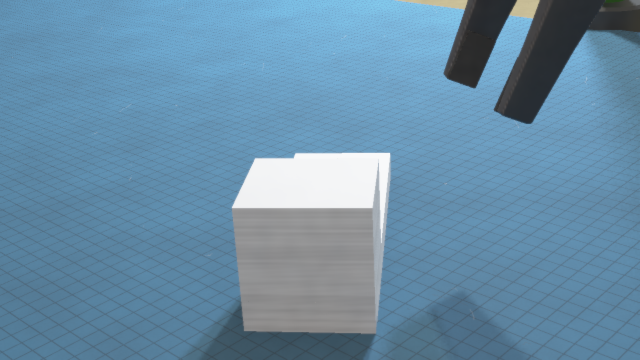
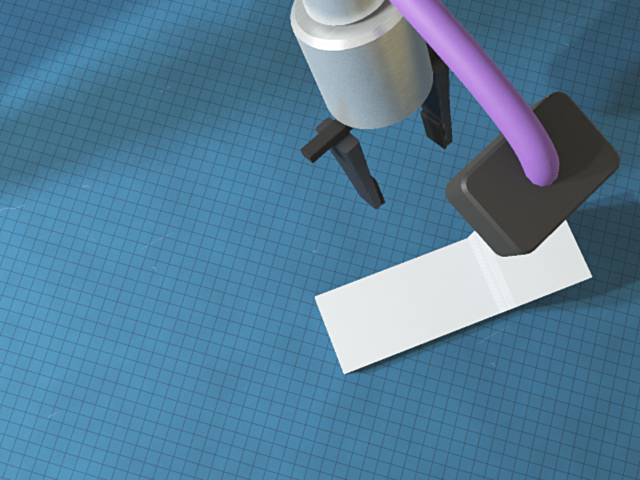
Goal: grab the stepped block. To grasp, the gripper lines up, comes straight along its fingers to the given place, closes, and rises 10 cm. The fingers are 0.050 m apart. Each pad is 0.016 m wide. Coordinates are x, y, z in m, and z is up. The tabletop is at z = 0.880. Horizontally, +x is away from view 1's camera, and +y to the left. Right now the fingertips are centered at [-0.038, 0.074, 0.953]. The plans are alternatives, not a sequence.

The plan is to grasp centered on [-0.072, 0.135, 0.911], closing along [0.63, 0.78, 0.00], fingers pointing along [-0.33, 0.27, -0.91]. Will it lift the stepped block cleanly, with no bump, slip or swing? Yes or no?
No

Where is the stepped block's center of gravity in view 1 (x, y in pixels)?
[321, 227]

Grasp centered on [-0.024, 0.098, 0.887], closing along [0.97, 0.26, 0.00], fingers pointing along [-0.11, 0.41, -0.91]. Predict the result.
The fingers miss it, and close on air.

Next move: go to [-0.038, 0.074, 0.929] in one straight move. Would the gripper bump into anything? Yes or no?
No
